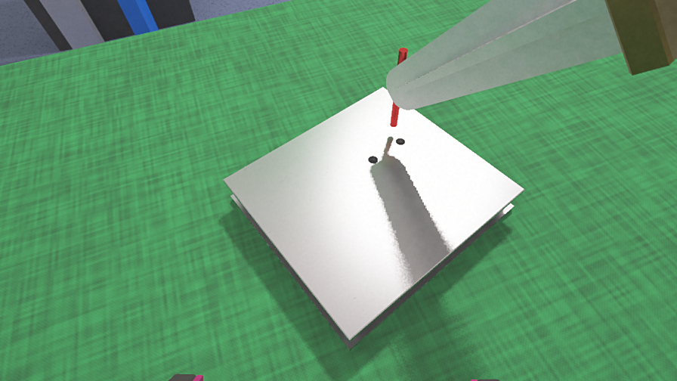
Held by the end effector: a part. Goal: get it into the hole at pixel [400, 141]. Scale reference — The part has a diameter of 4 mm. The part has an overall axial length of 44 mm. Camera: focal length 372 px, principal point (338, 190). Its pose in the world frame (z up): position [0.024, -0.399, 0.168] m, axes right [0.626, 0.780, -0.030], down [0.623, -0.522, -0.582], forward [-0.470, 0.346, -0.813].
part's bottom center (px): (393, 125)
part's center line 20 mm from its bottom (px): (397, 94)
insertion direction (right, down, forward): [0.03, 0.58, 0.81]
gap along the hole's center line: 5.7 mm
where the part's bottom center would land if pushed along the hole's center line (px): (392, 132)
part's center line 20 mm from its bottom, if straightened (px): (397, 95)
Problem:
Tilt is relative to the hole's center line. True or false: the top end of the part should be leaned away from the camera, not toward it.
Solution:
False
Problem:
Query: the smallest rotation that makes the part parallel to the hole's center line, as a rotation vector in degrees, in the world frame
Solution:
[3, 2, 0]
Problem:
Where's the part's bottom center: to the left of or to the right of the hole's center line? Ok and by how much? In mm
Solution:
4.9 mm left
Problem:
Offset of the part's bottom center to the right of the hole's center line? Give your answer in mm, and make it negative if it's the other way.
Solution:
-4.9
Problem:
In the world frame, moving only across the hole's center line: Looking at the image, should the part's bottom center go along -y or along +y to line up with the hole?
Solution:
-y
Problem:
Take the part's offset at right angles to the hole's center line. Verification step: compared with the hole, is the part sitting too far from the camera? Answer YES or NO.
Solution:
YES
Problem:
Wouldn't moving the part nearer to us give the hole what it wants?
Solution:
Yes
